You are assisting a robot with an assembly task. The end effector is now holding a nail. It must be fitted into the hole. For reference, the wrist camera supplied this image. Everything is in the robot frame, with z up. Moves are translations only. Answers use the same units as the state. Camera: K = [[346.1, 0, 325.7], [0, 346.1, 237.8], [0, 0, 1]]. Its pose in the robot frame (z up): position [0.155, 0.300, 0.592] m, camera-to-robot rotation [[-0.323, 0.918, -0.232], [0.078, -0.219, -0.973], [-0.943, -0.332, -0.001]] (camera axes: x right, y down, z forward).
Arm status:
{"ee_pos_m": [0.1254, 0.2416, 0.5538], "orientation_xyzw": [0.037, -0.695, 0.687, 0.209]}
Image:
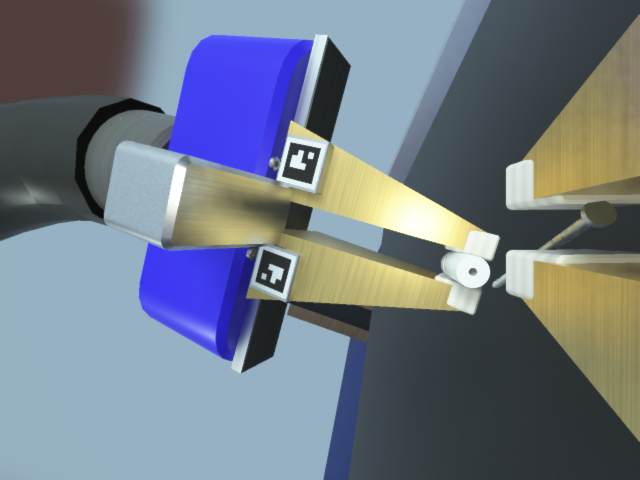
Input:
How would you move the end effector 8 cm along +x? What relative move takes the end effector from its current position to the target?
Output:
[0.0800, 0.0000, 0.0000]
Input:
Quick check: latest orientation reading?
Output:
[0.037, -0.695, 0.687, 0.209]
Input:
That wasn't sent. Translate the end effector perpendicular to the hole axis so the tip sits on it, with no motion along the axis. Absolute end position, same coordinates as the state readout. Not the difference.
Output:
[0.1233, 0.2416, 0.5590]
